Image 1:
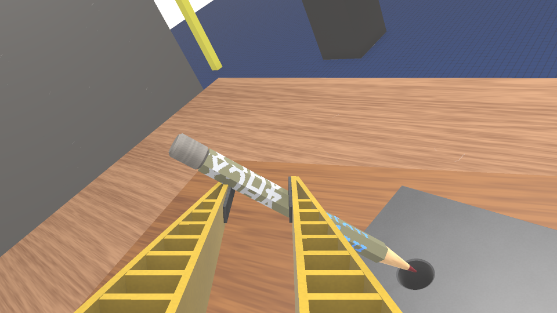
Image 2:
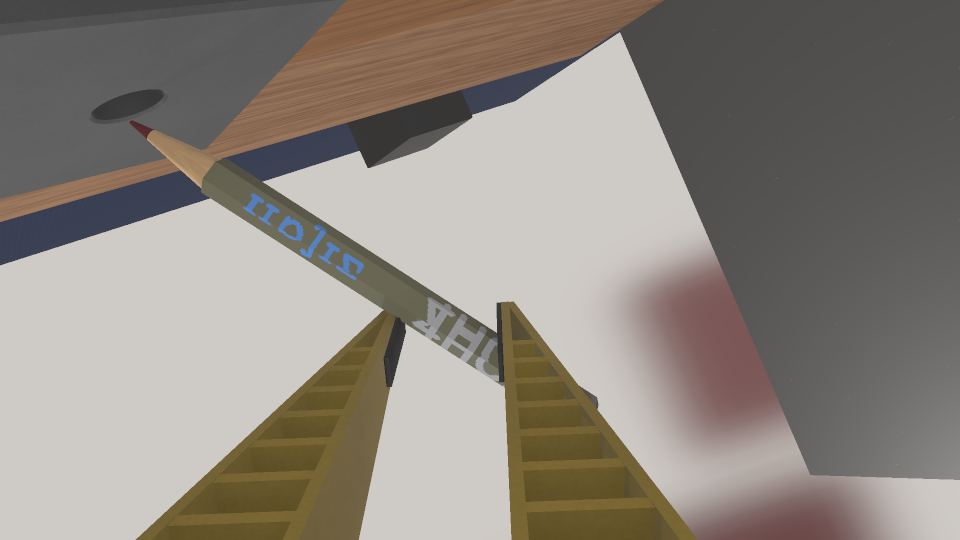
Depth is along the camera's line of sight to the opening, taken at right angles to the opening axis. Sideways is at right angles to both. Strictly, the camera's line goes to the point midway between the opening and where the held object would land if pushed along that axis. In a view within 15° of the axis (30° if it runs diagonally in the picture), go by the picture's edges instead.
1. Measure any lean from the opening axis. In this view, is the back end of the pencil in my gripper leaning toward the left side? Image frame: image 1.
Yes

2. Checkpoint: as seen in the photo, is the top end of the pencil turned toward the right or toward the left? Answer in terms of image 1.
left

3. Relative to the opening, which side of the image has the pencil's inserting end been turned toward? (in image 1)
Right

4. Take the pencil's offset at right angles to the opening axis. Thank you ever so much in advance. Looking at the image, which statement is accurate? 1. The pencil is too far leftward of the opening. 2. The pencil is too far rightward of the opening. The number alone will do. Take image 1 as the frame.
2

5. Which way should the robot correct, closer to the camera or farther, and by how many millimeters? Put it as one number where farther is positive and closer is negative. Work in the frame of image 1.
+2 mm
